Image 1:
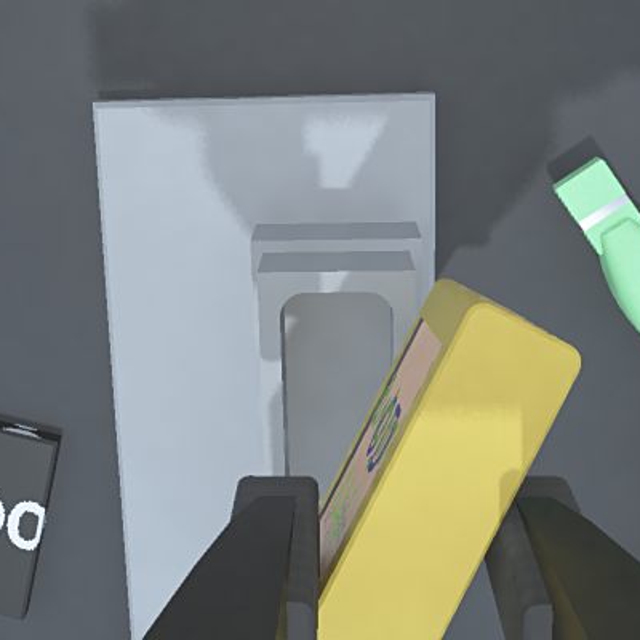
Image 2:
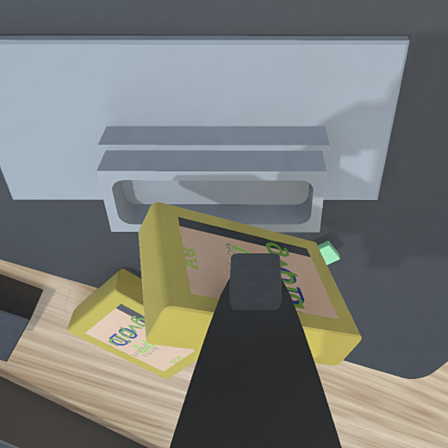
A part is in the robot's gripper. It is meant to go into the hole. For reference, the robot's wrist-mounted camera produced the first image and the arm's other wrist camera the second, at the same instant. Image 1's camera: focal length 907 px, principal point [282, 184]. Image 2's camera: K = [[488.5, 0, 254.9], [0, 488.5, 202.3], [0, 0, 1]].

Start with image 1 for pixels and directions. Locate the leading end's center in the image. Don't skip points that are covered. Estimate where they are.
[392, 463]
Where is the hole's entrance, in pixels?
[339, 474]
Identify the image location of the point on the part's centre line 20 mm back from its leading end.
[400, 506]
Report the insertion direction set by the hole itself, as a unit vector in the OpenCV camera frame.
[0.06, -0.20, 0.98]
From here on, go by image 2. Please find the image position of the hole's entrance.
[213, 203]
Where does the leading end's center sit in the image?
[233, 238]
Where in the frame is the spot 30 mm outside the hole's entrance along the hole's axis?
[205, 276]
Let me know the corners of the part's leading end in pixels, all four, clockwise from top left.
[154, 201], [316, 242], [297, 269], [138, 234]
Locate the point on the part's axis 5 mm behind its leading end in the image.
[236, 250]
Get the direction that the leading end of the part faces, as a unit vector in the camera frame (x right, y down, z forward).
[-0.23, -0.61, 0.76]
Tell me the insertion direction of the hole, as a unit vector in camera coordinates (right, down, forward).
[0.00, -0.63, 0.78]
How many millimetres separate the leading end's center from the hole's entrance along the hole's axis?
7.5 mm
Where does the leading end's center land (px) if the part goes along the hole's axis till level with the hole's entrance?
[234, 222]
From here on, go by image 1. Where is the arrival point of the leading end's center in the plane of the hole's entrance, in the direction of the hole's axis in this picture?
[389, 439]
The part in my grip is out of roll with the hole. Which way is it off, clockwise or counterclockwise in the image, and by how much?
Clockwise, by 28°.
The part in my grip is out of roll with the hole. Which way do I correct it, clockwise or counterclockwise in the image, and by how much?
Counterclockwise, by 28°.
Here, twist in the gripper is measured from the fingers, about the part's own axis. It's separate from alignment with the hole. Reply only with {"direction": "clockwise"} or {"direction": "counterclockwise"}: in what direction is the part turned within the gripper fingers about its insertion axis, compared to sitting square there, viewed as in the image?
{"direction": "clockwise"}
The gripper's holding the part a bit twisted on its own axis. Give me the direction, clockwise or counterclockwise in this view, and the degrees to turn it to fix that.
Counterclockwise, 28°
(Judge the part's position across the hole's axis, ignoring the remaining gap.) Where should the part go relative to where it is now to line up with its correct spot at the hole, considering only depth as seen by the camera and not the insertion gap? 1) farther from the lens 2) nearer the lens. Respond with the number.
1
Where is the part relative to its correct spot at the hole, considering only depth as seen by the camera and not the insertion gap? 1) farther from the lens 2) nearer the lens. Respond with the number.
2
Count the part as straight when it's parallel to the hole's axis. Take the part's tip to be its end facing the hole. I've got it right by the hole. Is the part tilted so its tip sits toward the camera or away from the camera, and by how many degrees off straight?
Tip away from the camera, 13°
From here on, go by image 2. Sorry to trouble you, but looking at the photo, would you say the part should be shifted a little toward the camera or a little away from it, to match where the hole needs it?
toward
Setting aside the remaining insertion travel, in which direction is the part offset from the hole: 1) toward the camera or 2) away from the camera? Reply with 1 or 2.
2
